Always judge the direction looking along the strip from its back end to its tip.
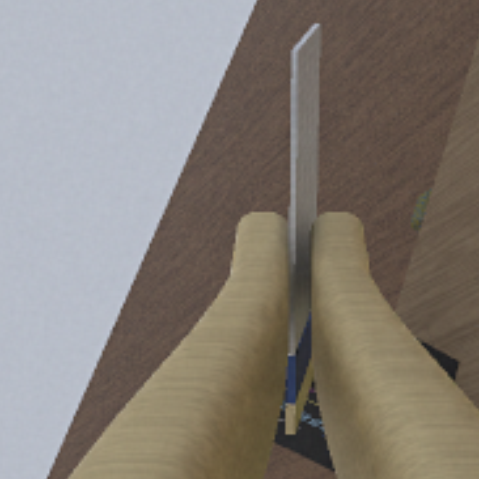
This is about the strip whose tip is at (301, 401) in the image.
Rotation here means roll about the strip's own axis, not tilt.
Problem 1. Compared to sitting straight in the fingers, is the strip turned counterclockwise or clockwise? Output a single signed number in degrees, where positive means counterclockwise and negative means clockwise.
-9
